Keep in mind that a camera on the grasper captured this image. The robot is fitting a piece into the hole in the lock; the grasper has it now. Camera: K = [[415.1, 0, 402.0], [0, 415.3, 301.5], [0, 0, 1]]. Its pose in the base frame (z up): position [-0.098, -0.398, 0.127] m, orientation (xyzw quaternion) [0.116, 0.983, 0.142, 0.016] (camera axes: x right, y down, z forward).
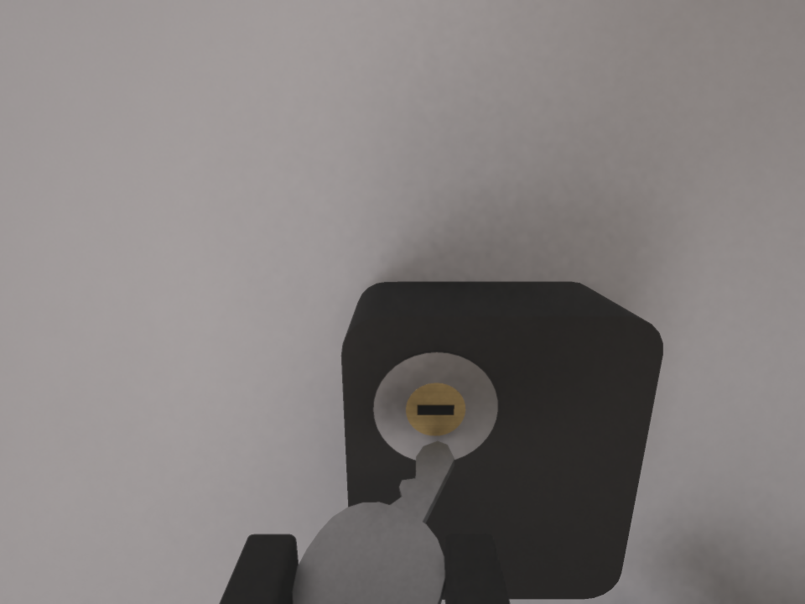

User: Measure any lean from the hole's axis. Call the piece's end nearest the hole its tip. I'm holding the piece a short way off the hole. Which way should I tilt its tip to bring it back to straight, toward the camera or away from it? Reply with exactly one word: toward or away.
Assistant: away

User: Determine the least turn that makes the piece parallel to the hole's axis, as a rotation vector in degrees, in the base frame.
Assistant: [8, -32, 0]

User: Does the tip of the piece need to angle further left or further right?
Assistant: Further left

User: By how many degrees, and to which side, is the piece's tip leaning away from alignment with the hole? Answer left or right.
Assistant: 31 degrees, right

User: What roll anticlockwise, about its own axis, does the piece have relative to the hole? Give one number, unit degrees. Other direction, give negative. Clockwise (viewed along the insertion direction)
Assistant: 0

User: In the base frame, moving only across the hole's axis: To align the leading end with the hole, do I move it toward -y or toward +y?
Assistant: -y

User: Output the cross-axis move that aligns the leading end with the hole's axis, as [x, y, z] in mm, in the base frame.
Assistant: [-0.3, -8.6, 0.0]

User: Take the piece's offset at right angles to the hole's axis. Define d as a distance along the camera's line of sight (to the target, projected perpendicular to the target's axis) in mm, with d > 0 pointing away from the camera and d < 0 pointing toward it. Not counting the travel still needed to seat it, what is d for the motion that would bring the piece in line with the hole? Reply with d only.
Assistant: -8.6

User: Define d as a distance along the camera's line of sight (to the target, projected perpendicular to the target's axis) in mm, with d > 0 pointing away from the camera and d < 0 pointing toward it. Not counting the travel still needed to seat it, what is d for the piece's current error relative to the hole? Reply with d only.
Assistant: 8.6

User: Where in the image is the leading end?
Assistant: [442, 446]

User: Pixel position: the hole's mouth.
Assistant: [435, 409]

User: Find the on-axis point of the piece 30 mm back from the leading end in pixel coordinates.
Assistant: [379, 560]

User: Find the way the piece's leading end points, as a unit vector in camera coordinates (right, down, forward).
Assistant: [0.48, -0.48, 0.74]

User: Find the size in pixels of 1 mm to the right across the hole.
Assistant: 4.0

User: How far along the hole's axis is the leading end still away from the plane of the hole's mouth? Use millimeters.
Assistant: 2.8 mm

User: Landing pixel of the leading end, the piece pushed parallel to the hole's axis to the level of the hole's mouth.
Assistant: [441, 439]

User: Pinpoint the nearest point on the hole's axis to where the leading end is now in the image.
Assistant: [436, 416]

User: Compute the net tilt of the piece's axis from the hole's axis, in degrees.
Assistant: 33 degrees
